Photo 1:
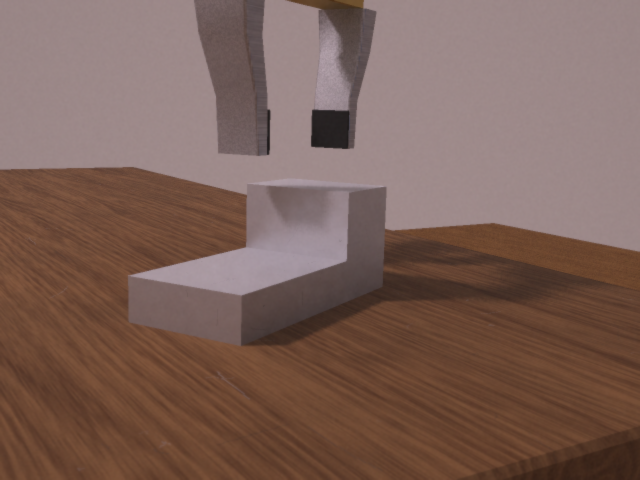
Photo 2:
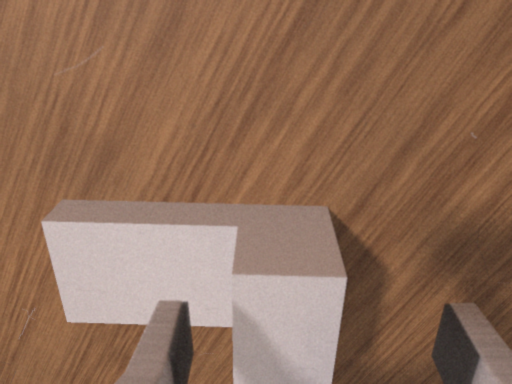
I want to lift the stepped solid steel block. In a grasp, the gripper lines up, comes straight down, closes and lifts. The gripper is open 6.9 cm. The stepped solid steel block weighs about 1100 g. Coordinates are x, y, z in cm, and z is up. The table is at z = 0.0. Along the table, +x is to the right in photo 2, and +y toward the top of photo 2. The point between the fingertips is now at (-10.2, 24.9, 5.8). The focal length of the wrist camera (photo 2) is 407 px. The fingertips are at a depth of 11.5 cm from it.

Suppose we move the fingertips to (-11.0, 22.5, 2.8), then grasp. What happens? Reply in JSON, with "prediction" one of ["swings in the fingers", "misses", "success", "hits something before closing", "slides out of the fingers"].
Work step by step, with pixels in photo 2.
Open fingertips: (188, 314) and (373, 315)
Their height above the table: 2.8 cm
Way in: clear.
The fingers overlap it by 1.6 cm from their tips.
Width at the pads: 3.5 cm
Once gripped, the pads press on it head-on.
Weight: about 1100 g
Center of mass: (222, 278), 2.6 cm horizontally from the middle of where it's gripped
The pads can hold that.
Answer: {"prediction": "success"}

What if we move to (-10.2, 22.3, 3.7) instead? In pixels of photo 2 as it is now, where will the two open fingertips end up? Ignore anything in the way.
(206, 334) and (399, 336)

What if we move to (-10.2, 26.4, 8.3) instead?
(167, 360) and (494, 363)
